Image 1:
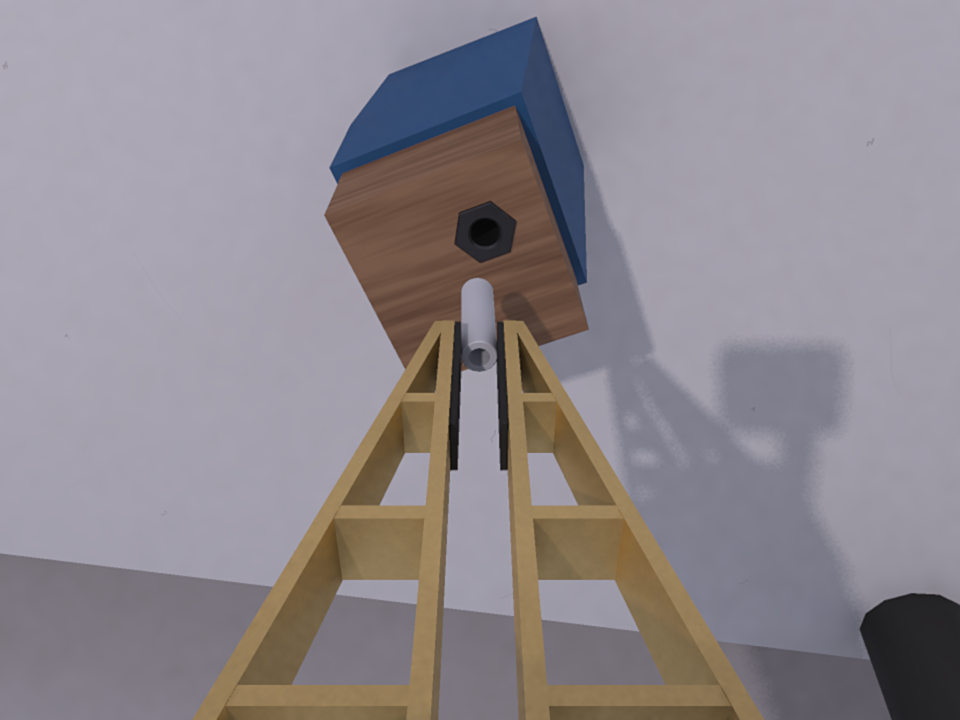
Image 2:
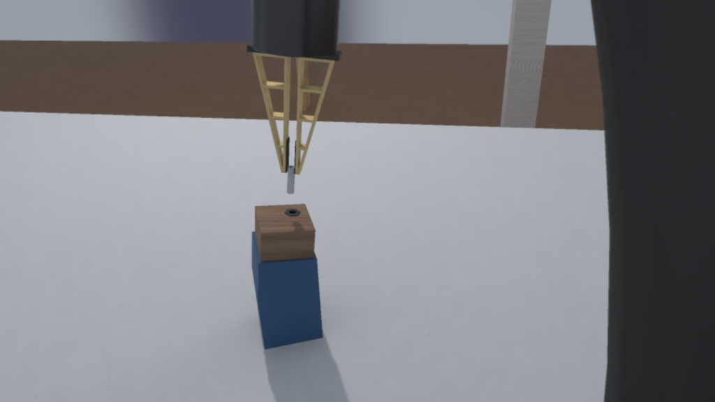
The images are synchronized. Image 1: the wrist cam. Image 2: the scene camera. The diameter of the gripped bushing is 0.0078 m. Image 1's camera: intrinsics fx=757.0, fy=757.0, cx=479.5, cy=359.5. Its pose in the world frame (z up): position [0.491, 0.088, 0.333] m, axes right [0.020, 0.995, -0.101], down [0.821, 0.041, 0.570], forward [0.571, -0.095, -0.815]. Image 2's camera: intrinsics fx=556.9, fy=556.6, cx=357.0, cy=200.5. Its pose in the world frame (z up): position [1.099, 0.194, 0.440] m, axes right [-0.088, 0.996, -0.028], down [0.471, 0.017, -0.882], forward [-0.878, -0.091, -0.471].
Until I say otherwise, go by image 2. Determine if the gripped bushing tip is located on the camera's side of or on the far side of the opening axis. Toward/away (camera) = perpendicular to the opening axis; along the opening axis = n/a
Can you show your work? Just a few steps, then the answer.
Image 2: tip at (290, 192), opening at (292, 211)
Image 1: tip at (477, 292), opening at (485, 233)
Let g be the gap along the axis, d the offset away from image 2's camera, and s the offset to the right in image 2
s ≈ -3.1 mm
In image 2 it looks 20.4 mm out along the axis: 0.88 g + 0.47 d = 20.4
In image 1 it looks 14.1 mm out along the axis: 0.39 g - 0.91 d - 0.15 s = 14.1
Solving: g = 25.4 mm, d = -4.1 mm
Final answer: camera's side
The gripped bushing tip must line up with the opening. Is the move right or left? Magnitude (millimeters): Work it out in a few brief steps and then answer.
Tip at (290, 192), opening at (292, 211)
Gap along the axis ≈ 25.3 mm
Pushed straight in, it lands at (289, 213)
Its miss has a component of 2.9 px left
Scale that way ≈ 0.93 px/mm
Offset = 2.9 / 0.93 = 3.1 mm
Final answer: 3.1 mm right
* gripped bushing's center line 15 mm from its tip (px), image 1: (478, 322)
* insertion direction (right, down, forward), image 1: [-0.01, -0.54, 0.84]
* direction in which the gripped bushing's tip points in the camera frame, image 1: [-0.02, -0.54, 0.84]
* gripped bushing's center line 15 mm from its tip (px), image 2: (291, 179)
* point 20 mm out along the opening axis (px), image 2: (293, 195)
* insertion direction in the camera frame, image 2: [-0.09, 0.89, 0.44]
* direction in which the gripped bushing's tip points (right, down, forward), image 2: [-0.09, 0.89, 0.44]
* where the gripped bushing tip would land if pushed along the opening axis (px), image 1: (476, 249)
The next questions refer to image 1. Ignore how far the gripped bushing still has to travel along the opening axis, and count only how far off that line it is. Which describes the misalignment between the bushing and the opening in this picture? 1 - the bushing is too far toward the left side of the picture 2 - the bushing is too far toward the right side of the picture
1
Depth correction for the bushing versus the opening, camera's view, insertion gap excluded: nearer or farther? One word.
nearer
